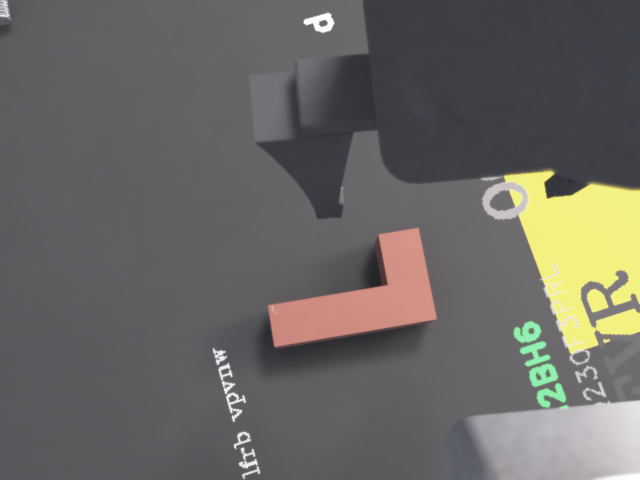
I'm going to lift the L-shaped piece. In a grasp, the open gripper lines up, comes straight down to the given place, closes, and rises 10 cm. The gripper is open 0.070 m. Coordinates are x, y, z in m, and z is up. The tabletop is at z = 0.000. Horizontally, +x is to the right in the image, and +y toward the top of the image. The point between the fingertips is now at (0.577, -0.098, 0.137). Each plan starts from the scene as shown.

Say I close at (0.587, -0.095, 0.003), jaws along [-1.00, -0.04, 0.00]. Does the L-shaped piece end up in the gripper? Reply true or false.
true

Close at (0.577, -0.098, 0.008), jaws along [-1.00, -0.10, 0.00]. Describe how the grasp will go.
It's held firmly, and lifts cleanly.

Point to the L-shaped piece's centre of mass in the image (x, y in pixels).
(363, 301)

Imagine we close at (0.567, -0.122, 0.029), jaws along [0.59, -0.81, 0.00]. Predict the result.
The fingers miss it, and close on air.

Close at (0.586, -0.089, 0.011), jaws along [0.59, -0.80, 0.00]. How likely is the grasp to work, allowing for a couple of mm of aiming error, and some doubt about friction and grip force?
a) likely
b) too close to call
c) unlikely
c

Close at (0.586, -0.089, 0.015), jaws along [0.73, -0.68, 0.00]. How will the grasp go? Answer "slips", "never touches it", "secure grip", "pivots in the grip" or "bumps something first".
slips

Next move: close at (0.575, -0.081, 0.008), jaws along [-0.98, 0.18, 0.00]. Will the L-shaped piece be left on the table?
Yes.

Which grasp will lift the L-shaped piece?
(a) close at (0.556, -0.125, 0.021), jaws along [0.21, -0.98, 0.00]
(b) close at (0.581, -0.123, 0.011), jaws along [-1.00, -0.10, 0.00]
(a)

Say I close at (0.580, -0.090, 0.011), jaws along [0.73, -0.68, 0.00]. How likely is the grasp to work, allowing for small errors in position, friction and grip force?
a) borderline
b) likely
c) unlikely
c

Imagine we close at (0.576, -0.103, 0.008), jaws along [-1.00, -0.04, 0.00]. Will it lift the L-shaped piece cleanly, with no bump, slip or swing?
Yes.

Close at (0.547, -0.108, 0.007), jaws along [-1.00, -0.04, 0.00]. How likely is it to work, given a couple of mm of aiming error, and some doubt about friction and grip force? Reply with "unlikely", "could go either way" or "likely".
unlikely
